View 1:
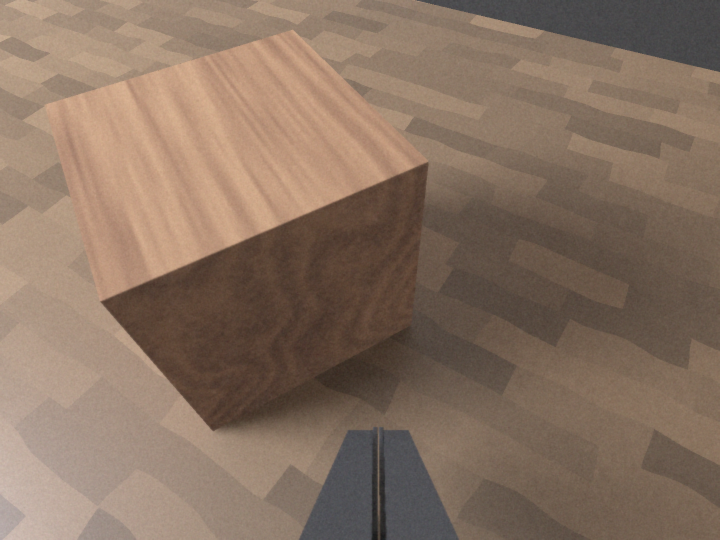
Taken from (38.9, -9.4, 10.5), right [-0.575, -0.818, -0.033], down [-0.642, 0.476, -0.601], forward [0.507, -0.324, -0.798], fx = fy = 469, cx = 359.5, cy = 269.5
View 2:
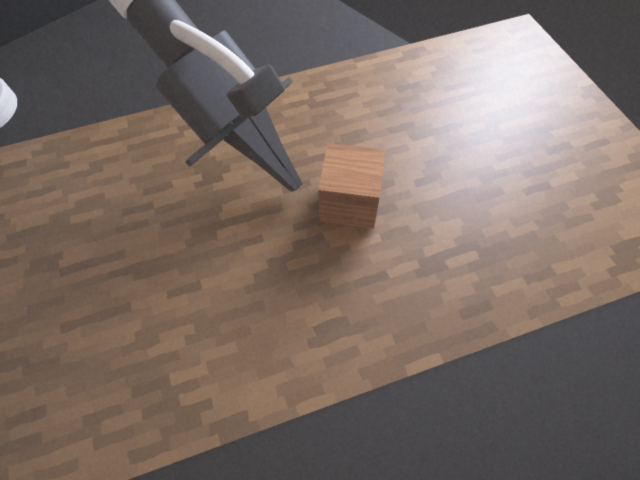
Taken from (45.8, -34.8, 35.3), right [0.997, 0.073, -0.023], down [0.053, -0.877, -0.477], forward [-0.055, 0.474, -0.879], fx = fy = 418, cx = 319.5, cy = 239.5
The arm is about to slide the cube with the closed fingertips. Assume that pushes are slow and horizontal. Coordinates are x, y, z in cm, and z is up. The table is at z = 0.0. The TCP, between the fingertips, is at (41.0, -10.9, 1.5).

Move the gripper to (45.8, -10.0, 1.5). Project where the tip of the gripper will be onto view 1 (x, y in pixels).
(222, 303)

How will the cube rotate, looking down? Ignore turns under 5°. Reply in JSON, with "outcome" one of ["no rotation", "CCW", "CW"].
{"outcome": "CW"}

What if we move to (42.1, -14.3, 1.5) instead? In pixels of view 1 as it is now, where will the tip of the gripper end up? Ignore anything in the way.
(469, 320)

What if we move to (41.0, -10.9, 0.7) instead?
(378, 465)

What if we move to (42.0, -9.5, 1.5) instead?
(284, 455)
